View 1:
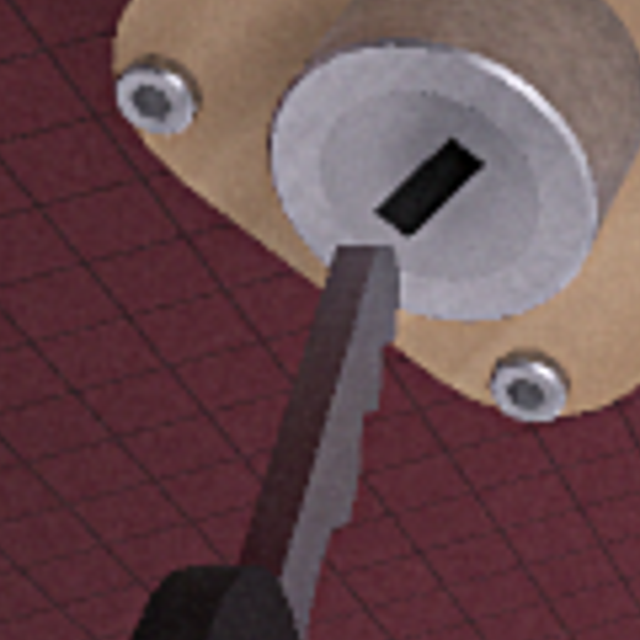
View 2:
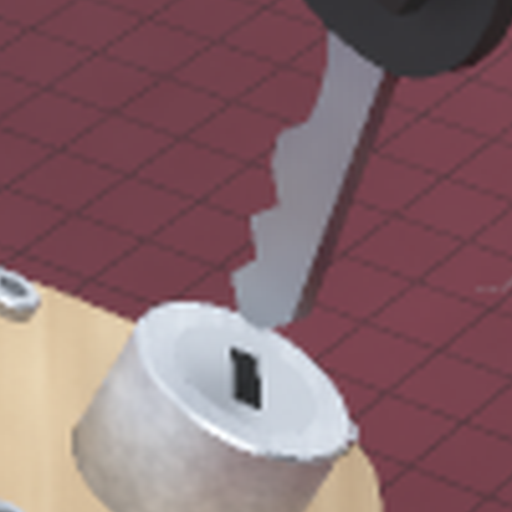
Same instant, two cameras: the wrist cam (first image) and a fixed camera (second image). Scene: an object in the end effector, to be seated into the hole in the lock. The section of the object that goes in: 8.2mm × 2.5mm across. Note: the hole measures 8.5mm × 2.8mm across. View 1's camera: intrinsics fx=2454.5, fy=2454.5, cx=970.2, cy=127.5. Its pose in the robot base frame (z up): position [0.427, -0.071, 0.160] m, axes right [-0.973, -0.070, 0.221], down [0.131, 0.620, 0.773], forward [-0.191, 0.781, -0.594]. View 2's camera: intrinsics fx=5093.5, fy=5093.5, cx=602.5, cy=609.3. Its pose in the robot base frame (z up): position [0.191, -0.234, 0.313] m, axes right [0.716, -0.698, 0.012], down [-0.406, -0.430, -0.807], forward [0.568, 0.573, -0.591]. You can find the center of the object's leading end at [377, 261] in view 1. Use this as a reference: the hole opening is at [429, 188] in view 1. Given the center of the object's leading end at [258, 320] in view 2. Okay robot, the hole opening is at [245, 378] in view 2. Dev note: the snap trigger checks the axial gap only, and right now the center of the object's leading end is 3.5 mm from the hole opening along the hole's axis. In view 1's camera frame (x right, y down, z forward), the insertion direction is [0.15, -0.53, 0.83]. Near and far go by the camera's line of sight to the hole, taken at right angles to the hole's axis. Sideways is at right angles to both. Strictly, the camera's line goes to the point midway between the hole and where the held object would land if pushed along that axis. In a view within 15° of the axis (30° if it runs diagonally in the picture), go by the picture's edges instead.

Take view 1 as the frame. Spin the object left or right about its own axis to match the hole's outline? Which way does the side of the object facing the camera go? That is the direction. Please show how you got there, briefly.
Across its tip, its midline runs from [357, 261] to [397, 262]
Matched to the hole, that would run from [360, 251] to [394, 272]
So it's rolled about 42° left
Answer: Right
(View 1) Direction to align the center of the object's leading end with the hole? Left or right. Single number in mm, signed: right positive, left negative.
0.4
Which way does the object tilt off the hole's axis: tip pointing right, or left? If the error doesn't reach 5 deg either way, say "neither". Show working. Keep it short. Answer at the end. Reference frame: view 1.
Tip at [377, 261]
20 mm back along its center line: [307, 503]
If it were straight, that would be at [249, 471]
The difference has a component of 66.4 px right
At about 18.3 px/mm, that's 66.4 / 18.3 = 3.6 mm
Its tail end leans asin(3.6 / 20) = 10° that way, so its tip points left
Answer: Left
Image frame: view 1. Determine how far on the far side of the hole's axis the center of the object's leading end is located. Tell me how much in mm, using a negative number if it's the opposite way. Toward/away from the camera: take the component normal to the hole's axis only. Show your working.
View 1: tip at [377, 261], hole at [429, 188]
View 2: tip at [258, 320], hole at [245, 378]
Let g be the gap along the axis, d the offset away from view 1's camera, and s the offset to the right in view 1
s ≈ -0.4 mm
In view 1 it looks 5.5 mm out along the axis: 0.64 g + 0.77 d = 5.5
In view 2 it looks 5.0 mm out along the axis: 0.88 g + 0.42 d - 0.24 s = 5.0
Solving: g = 3.6 mm, d = 4.2 mm
Answer: 4.2
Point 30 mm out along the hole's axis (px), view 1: [236, 506]
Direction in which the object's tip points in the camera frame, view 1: [0.01, -0.63, 0.78]
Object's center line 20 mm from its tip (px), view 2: [326, 134]
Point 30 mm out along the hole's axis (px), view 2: [408, 116]
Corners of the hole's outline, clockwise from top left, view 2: [230, 346], [258, 358], [261, 411], [233, 399]
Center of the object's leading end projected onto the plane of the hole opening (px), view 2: [240, 350]
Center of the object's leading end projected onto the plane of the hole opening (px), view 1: [397, 229]
